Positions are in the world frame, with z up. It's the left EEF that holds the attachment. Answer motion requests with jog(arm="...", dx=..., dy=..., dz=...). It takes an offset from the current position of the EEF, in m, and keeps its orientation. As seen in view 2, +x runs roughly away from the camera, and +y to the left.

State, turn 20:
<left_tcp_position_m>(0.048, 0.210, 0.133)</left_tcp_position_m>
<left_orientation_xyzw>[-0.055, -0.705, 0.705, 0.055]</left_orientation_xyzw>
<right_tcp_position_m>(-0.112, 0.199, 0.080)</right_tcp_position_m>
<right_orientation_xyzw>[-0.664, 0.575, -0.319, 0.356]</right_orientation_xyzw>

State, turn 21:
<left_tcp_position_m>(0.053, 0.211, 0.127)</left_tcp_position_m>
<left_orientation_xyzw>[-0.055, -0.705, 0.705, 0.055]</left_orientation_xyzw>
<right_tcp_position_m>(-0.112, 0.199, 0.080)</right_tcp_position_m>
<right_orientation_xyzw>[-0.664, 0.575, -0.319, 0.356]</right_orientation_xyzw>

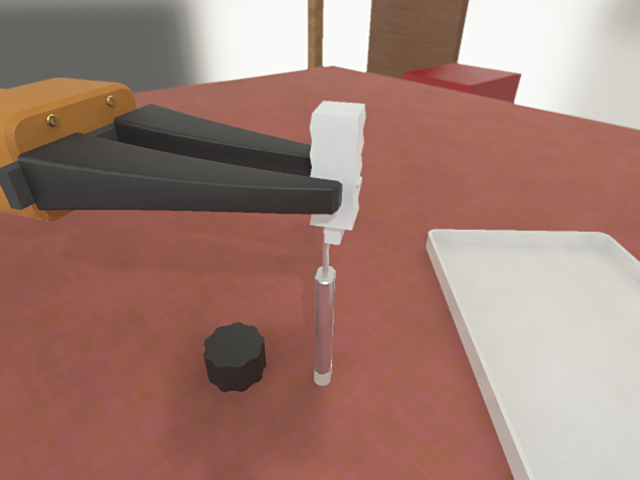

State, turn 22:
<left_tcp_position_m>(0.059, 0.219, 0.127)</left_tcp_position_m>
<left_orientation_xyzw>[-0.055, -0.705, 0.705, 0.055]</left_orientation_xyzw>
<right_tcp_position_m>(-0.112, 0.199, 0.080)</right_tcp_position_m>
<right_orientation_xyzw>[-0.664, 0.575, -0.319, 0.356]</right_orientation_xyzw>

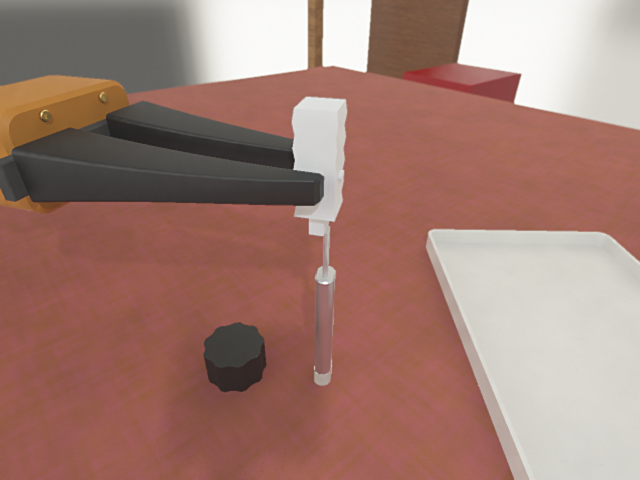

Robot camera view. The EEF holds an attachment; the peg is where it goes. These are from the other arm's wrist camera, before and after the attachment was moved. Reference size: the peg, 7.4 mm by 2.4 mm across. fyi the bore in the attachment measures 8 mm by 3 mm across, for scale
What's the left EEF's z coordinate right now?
0.127

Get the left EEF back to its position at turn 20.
jog(arm="left", dx=-0.011, dy=-0.009, dz=0.006)

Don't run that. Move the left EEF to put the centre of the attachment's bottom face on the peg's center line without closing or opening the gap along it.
jog(arm="left", dx=0.000, dy=-0.003, dz=0.000)
